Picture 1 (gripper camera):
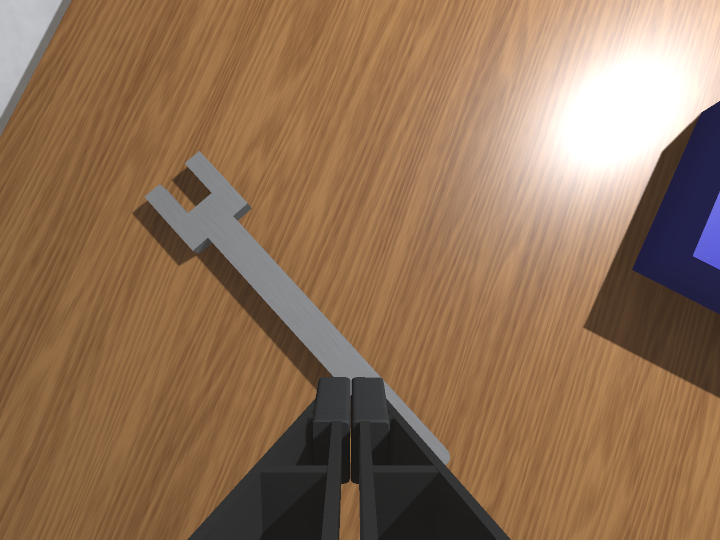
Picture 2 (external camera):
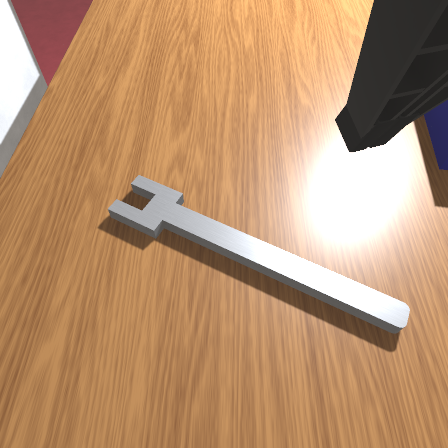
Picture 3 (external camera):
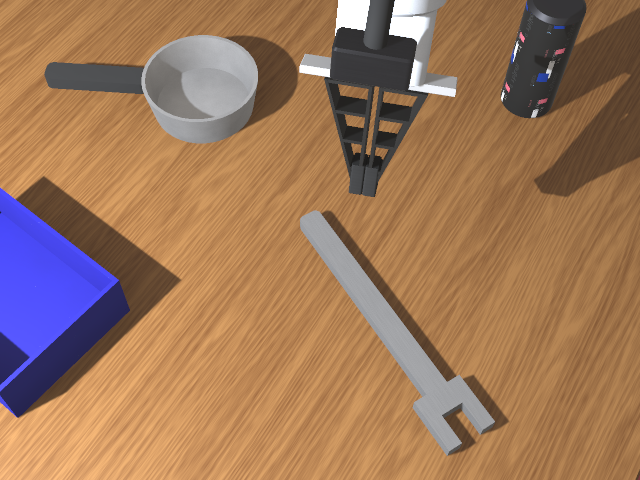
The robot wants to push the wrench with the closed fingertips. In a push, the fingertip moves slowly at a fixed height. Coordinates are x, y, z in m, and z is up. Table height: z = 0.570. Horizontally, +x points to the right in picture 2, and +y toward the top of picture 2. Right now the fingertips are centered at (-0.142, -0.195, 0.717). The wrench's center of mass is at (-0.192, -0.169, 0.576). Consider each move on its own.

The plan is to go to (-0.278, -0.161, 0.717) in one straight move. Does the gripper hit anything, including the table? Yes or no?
No

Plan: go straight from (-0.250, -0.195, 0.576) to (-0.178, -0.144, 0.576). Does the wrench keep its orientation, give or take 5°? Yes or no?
No

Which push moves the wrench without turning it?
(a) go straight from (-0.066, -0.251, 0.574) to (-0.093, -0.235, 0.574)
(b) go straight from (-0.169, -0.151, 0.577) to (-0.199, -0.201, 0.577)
(a)

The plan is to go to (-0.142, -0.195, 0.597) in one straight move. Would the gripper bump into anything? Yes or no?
No

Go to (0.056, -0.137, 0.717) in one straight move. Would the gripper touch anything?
No.
